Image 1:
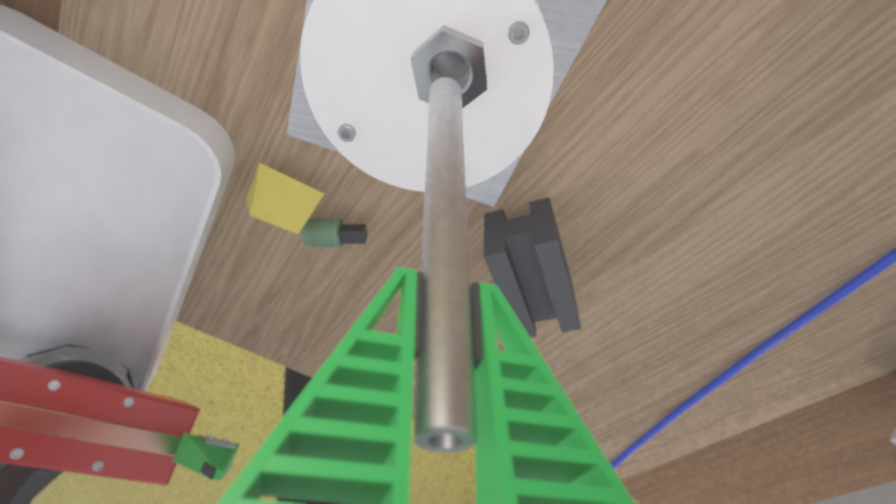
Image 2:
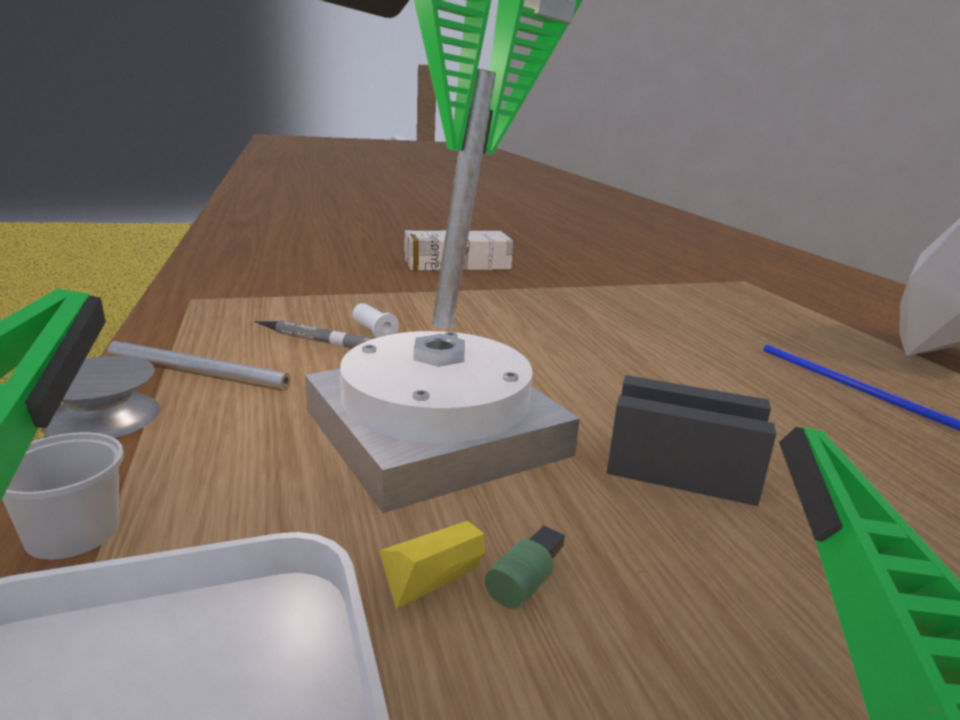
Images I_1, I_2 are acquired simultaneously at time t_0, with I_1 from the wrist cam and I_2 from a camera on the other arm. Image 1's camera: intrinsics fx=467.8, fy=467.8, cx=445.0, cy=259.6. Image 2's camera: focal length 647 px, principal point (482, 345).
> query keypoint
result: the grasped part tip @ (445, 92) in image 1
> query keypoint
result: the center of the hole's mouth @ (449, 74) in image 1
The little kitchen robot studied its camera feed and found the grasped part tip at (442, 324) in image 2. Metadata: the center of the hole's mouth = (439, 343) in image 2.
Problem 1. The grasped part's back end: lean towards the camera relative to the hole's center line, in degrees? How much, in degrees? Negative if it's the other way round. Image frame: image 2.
+1
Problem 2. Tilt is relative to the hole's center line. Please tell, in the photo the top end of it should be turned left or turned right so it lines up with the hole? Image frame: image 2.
left
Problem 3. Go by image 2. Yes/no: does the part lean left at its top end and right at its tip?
no
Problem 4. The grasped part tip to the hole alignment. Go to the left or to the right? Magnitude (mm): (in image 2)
left, 0.9 mm
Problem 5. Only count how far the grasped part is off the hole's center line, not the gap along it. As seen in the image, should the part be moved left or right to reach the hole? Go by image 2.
Left
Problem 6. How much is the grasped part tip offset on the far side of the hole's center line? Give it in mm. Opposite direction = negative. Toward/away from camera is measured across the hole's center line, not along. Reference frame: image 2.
-1.6
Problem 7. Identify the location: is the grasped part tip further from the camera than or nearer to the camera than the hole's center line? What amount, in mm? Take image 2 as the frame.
nearer, 1.6 mm
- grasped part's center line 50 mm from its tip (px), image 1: (445, 204)
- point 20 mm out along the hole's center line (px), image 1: (445, 101)
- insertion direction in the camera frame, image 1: [0.07, -0.66, 0.75]
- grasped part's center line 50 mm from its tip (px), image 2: (461, 209)
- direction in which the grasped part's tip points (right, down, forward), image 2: [-0.17, 0.91, 0.37]
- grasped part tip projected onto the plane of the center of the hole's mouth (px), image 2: (441, 345)
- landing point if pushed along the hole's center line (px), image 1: (447, 80)
